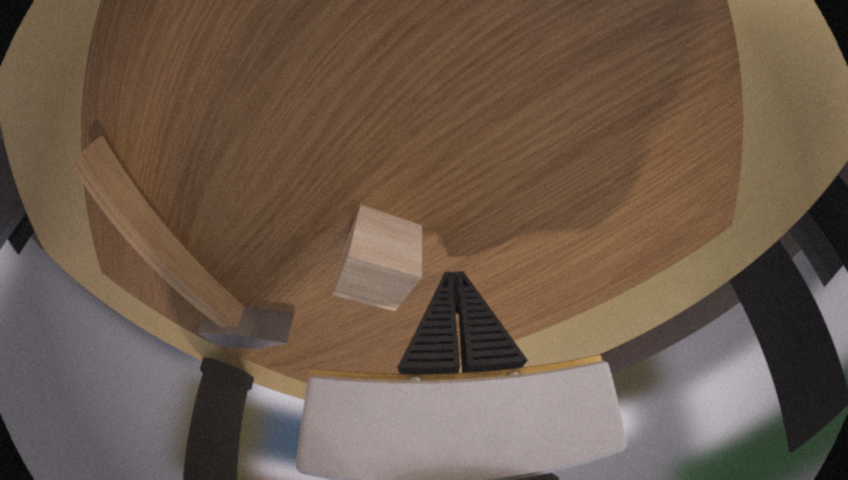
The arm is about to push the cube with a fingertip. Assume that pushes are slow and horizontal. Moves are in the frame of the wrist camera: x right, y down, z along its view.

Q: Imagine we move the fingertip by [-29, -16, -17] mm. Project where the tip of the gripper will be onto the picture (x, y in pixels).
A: [389, 243]

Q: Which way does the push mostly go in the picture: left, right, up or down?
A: left

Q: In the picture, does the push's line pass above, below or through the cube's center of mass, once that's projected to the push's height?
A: Above it

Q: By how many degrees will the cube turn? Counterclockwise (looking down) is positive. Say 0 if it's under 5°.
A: 28
